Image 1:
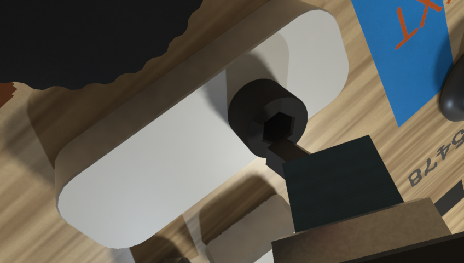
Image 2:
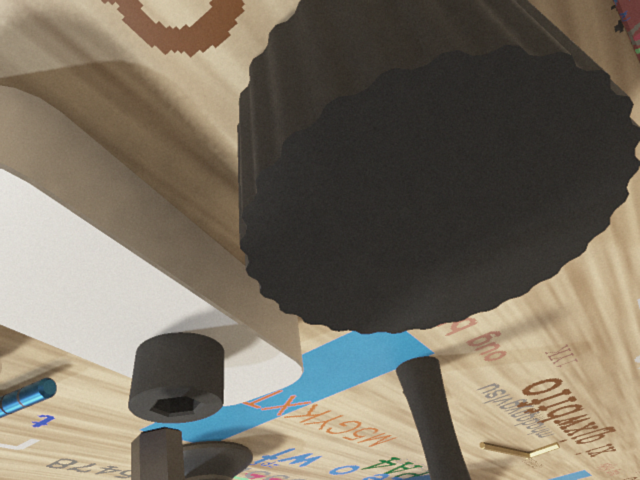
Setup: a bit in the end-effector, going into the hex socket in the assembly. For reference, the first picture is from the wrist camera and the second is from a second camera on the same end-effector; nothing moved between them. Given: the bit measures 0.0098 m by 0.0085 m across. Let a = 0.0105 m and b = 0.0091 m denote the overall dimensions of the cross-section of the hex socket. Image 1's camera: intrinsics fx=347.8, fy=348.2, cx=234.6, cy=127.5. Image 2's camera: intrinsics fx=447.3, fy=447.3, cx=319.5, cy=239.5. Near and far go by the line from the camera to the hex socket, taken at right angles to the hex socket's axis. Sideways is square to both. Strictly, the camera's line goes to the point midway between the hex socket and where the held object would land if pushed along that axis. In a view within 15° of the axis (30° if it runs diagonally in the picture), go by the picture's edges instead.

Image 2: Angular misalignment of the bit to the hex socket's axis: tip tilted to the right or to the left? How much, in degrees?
left, 8°
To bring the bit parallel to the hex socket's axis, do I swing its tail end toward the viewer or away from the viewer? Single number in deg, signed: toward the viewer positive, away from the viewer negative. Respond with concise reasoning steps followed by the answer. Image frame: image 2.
If it were straight, the bit would be seen about 71° from end-on
It's seen about 73° from end-on
Its tail end leans 73 - 71 = 2° away from the viewer, so its tip points toward the viewer
Final answer: 2
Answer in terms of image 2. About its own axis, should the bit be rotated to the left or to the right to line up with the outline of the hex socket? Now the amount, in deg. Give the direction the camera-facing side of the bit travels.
left, 3°
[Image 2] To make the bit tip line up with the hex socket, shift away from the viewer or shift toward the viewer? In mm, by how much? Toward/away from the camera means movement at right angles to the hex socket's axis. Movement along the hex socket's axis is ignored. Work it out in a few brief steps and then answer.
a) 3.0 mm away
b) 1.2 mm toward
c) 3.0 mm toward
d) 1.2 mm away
Image 2: tip at (156,434), hex socket at (177,407)
Image 1: tip at (278,152), hex socket at (278,128)
Let g be the gap along the axis, d the offset away from image 2's camera, and s the offset to the right in image 2
s ≈ -3.6 mm
In image 2 it looks 5.0 mm out along the axis: 0.93 g + 0.37 d + 0.01 s = 5.0
In image 1 it looks 4.6 mm across the axis (down is positive): -0.52 d - 0.85 s = 4.6
Solving: g = 6.6 mm, d = -3.0 mm
Final answer: a
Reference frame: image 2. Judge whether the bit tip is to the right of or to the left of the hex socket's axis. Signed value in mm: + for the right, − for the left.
-3.6
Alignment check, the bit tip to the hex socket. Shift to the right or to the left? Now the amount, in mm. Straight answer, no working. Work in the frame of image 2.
right, 3.6 mm
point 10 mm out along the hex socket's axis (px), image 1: (298,147)
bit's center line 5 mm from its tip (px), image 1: (289,160)
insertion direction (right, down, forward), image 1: [-0.42, -0.48, 0.77]
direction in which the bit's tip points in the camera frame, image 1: [-0.49, -0.36, 0.80]
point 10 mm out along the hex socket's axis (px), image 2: (173,455)
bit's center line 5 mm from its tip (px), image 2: (157,460)
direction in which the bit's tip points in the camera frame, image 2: [-0.25, -0.78, 0.58]
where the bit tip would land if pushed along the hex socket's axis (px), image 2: (160,401)
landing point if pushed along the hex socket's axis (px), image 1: (266,139)
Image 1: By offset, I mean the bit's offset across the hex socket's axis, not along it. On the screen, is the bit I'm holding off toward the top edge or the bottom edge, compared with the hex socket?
bottom
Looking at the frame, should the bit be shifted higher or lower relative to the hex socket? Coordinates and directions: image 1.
Higher
